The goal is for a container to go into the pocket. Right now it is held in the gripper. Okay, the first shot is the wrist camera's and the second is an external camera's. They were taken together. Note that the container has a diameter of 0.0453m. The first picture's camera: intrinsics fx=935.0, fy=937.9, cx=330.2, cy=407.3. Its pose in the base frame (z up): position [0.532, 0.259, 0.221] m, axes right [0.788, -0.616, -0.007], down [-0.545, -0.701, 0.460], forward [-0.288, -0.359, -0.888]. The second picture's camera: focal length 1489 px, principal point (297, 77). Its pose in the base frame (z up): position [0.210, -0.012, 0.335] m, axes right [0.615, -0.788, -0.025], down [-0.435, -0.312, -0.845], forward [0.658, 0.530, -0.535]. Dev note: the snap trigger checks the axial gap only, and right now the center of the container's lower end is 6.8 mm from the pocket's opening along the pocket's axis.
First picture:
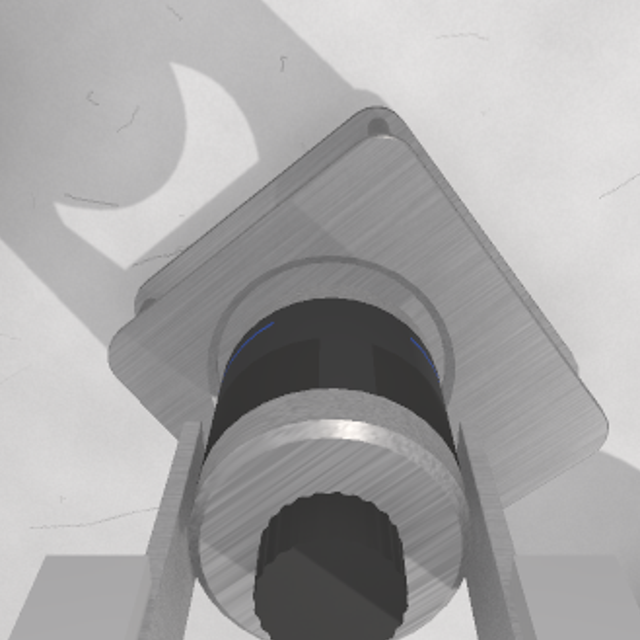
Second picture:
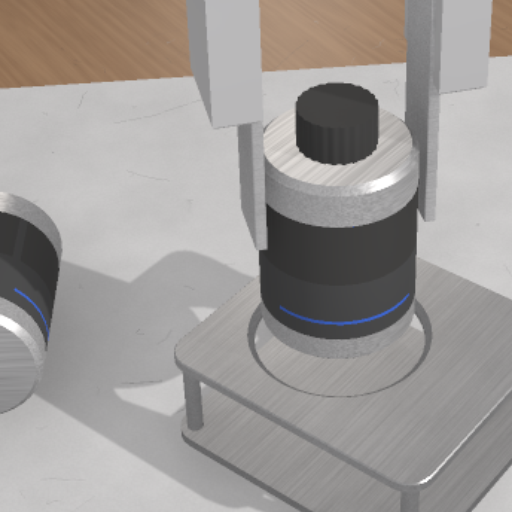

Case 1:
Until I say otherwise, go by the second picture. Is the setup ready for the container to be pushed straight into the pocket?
Yes. It's lined up and straight, so push it straight in.
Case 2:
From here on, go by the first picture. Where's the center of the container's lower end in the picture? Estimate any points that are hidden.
(330, 381)
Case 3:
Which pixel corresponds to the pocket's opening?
(331, 375)
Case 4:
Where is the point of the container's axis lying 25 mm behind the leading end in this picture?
(330, 439)
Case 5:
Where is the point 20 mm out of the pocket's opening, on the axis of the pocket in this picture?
(330, 417)
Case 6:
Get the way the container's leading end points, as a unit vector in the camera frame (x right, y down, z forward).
[0.00, -0.46, 0.89]
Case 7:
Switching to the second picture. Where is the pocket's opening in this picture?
(339, 331)
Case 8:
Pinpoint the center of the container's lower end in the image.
(337, 310)
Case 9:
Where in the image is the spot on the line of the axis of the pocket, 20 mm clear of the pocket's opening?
(338, 279)
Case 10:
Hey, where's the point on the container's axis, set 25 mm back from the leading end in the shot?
(337, 244)
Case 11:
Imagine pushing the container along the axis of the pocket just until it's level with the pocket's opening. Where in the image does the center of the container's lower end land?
(338, 327)
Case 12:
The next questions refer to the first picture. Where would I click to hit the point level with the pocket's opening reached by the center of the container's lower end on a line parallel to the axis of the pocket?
(330, 368)
